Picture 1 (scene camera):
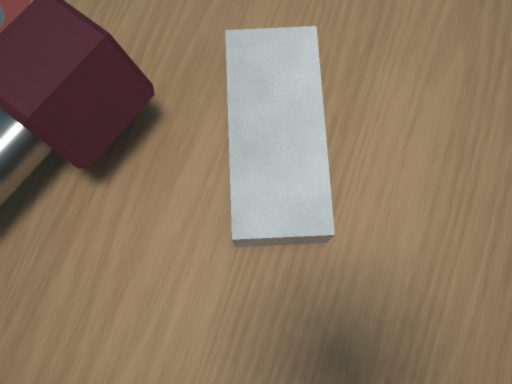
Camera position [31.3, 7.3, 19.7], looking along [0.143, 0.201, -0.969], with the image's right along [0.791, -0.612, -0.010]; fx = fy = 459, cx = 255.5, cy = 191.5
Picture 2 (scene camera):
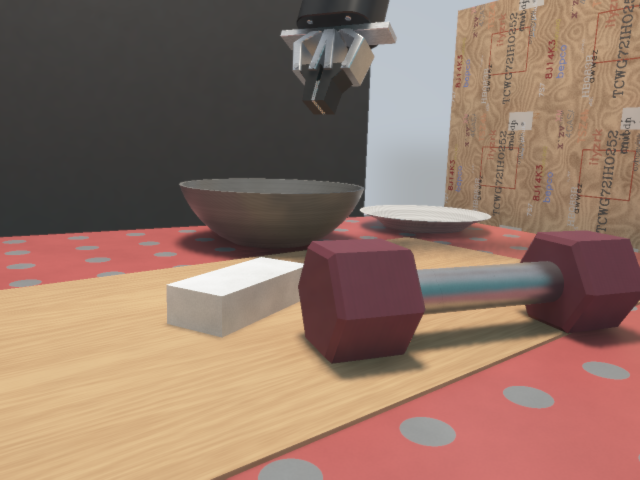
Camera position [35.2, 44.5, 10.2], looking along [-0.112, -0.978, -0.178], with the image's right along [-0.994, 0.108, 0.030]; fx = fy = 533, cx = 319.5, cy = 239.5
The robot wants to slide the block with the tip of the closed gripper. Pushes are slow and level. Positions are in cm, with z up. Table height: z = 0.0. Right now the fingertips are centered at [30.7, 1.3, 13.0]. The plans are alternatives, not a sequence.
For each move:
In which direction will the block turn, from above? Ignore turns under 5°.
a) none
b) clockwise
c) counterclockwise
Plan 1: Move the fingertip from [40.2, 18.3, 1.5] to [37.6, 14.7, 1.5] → a
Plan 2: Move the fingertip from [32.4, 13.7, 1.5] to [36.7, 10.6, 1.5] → c
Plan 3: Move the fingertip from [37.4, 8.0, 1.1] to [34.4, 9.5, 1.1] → b
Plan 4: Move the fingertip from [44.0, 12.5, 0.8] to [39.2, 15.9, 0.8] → c
